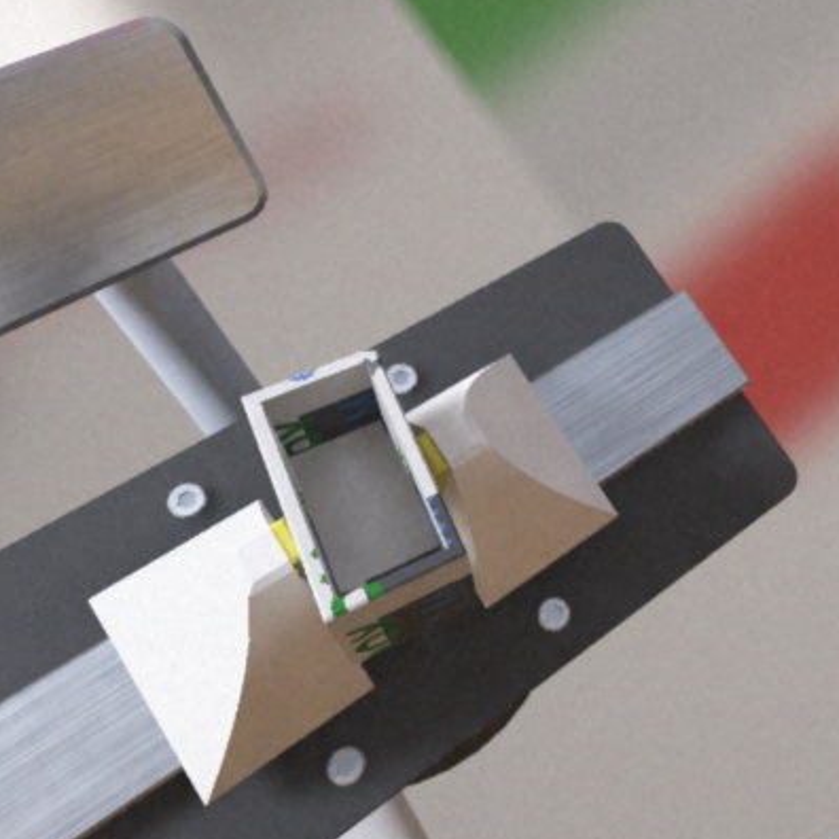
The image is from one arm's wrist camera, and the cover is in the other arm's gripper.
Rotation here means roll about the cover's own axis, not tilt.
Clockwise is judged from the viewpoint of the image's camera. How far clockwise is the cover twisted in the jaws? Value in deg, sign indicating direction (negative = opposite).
9
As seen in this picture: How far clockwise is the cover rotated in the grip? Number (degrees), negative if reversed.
9
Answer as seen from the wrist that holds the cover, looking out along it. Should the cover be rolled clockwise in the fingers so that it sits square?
Yes
